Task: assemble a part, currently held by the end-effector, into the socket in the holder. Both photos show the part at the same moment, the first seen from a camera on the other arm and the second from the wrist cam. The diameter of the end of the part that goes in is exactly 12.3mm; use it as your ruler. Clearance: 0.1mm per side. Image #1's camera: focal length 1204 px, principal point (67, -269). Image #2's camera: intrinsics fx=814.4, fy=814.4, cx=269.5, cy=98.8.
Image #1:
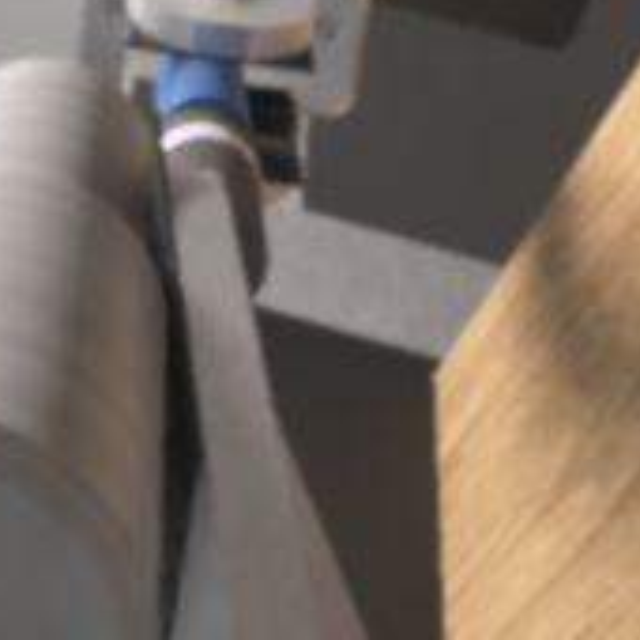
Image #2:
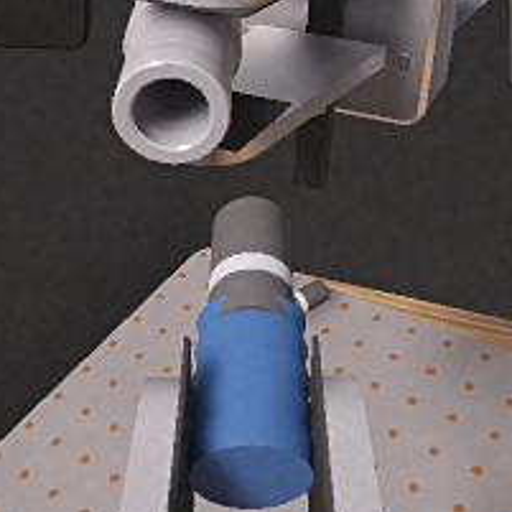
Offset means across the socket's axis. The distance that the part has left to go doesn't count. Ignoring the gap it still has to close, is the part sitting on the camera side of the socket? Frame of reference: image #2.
No

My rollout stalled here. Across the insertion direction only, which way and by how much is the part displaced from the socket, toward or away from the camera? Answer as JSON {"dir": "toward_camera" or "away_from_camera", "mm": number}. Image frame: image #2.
{"dir": "away_from_camera", "mm": 14.4}

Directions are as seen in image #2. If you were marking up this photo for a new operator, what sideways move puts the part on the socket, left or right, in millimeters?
Left, 14.1 mm

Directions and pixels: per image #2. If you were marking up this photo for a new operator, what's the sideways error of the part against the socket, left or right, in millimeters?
Right, 14.1 mm
